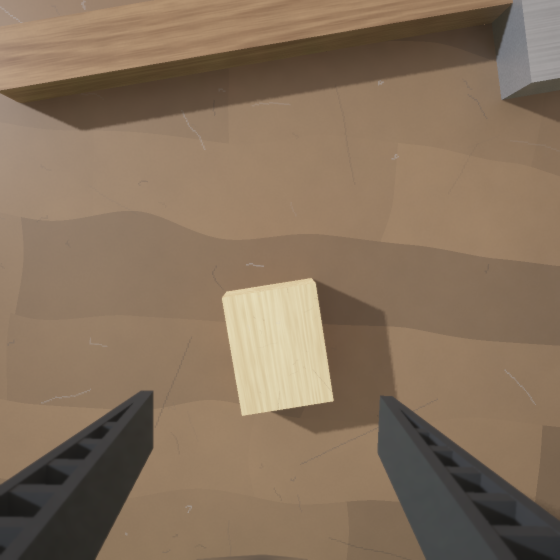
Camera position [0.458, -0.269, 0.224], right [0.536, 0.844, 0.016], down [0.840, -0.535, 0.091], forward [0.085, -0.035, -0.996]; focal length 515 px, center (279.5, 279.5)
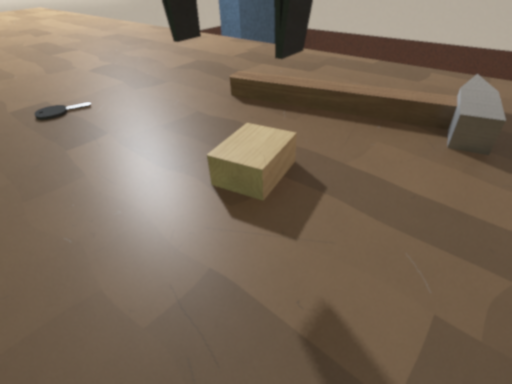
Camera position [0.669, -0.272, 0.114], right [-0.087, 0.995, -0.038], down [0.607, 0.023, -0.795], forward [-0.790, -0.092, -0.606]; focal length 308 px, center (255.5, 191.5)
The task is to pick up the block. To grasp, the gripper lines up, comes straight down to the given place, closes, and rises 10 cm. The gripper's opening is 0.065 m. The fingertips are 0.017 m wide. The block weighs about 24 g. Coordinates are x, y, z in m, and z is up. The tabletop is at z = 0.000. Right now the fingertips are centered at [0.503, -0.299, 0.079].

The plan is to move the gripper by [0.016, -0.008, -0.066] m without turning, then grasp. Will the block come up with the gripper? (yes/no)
yes

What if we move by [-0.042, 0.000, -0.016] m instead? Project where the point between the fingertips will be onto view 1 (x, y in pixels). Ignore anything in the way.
[194, 293]

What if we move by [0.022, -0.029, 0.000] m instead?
[222, 535]
